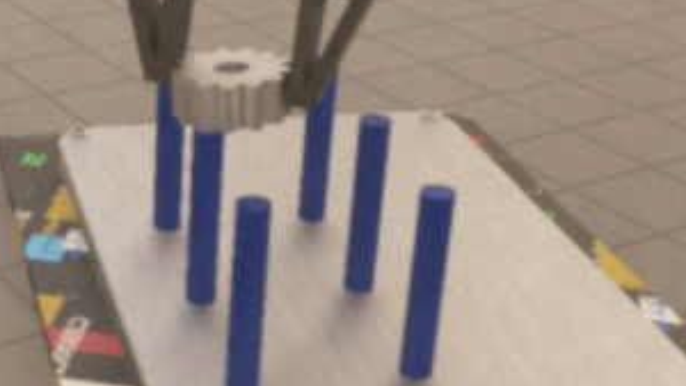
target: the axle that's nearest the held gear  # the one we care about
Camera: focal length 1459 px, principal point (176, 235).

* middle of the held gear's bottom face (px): (233, 111)
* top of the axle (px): (208, 128)
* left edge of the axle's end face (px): (191, 127)
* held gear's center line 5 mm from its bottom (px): (232, 85)
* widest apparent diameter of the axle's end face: 34 px
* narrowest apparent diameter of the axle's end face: 13 px
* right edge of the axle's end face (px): (225, 128)
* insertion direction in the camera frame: [-0.03, 0.89, 0.45]
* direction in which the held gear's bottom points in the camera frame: [0.05, 0.90, 0.43]
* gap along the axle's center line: 5.4 mm
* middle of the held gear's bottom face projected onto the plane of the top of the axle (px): (231, 139)
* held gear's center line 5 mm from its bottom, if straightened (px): (234, 85)

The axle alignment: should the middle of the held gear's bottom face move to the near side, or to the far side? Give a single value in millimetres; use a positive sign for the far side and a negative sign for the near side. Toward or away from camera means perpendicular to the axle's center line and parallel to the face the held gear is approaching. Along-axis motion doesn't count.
5.0

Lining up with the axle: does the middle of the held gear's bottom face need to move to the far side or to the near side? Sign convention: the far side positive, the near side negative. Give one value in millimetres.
5.0

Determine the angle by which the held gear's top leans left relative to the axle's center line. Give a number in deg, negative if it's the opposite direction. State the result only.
5

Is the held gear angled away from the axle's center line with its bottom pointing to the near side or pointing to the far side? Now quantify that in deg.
1° to the near side

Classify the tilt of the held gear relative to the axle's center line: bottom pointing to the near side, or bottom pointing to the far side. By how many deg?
1° to the near side
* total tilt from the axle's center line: 5°
